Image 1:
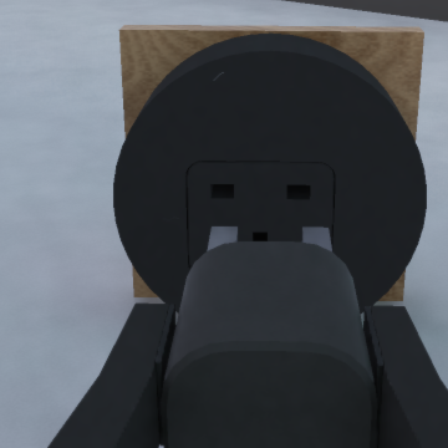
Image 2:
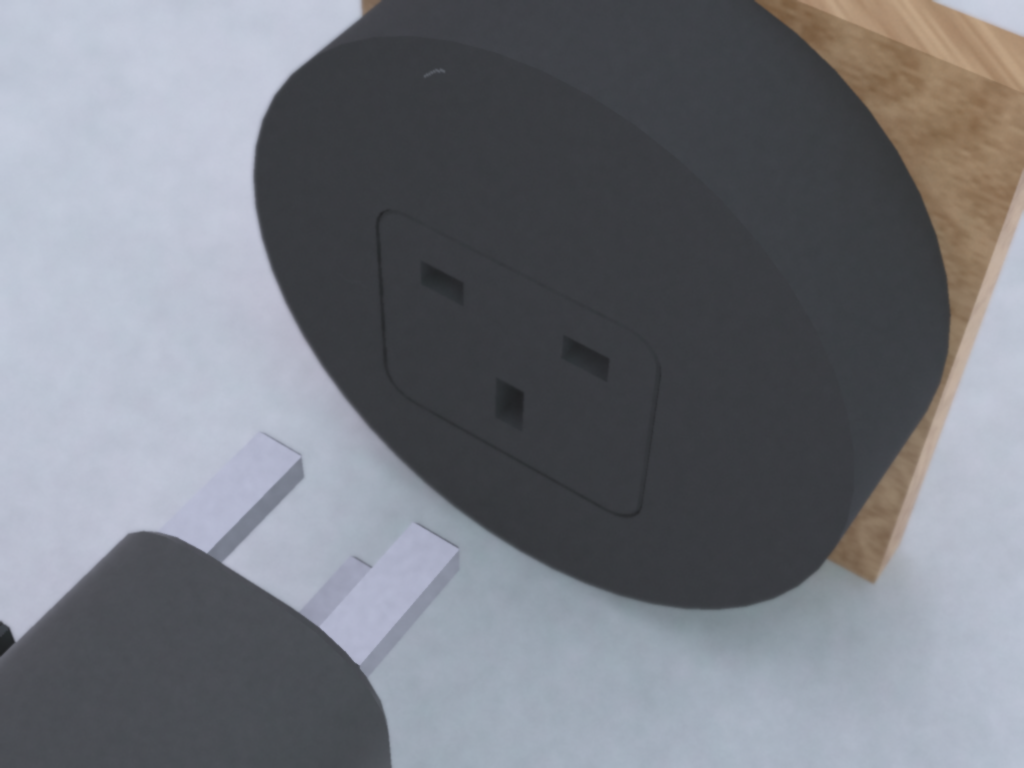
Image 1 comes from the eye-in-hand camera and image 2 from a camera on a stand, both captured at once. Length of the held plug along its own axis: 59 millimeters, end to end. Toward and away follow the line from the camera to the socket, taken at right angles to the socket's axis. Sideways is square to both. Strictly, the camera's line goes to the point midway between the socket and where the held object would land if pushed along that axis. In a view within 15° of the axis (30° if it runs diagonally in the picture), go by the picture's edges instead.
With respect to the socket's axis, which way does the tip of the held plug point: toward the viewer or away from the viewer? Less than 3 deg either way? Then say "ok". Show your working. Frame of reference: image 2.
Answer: If it were straight, the held plug would be seen about 65° from end-on
It's seen about 65° from end-on
Its rear end leans 65 - 65 = 0°
Final answer: ok
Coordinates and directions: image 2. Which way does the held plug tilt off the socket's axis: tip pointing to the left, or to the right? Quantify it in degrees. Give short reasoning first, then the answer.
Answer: Tip at [364, 543]
30 mm back along its center line: [192, 733]
If it were straight, that would be at [192, 733]
The difference has a component of 0.0 px to the left
At about 9.32 px/mm, that's 0.0 / 9.32 = 0.0 mm
Its rear end leans asin(0.0 / 30) = 0° that way
Final answer: 0 deg
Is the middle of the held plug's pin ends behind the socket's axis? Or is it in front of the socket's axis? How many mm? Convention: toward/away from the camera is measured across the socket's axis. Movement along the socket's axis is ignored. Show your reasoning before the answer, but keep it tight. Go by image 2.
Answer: Image 2: tip at [364, 543], socket at [510, 368]
Image 1: tip at [269, 268], socket at [260, 221]
Let g be the gap along the axis, d the offset away from image 2's camera, and s the offset to the right in image 2
s ≈ 1.2 mm
In image 2 it looks 26.7 mm out along the axis: 0.84 g + 0.54 d = 26.7
In image 1 it looks 11.4 mm out along the axis: 0.42 g + 0.83 d + 0.36 s = 11.4
Solving: g = 34.5 mm, d = -4.3 mm
Final answer: 4.3 mm in front
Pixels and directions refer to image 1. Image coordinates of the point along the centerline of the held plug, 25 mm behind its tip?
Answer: [269, 323]
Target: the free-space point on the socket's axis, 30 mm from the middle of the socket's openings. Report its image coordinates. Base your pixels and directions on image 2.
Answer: [370, 522]
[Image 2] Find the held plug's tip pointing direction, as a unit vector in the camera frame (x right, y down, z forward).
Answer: [0.57, -0.62, 0.54]
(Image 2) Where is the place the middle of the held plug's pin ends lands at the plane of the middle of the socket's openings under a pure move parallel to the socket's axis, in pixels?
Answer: [529, 362]
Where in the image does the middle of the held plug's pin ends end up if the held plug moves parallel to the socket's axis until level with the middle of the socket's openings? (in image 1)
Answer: [270, 211]
